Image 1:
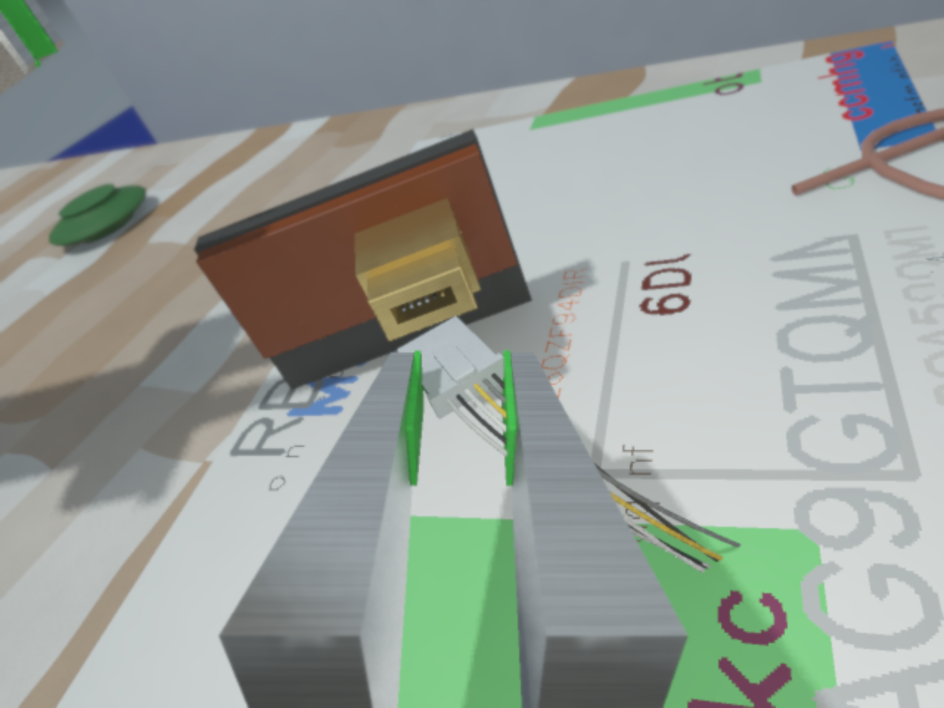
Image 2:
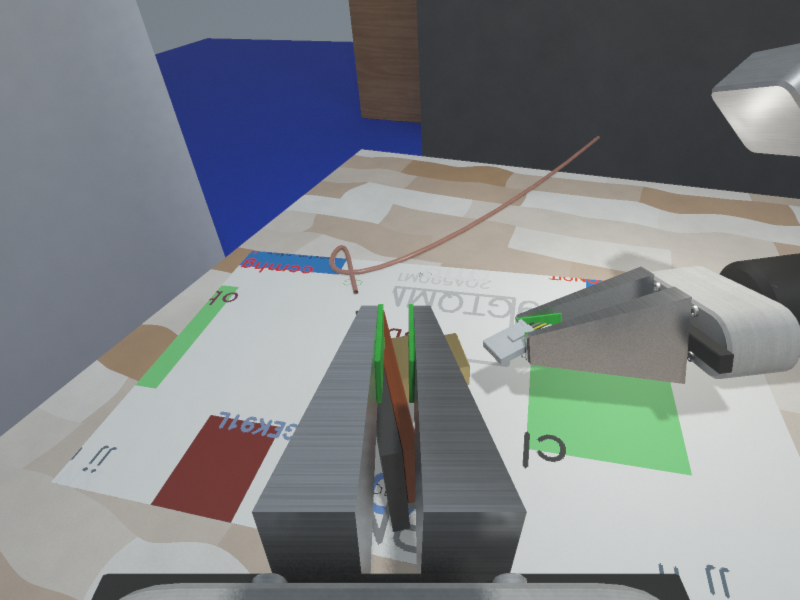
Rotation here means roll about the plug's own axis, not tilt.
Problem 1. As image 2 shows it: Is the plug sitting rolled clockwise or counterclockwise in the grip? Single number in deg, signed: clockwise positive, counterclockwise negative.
+22

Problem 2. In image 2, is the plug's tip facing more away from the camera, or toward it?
Toward
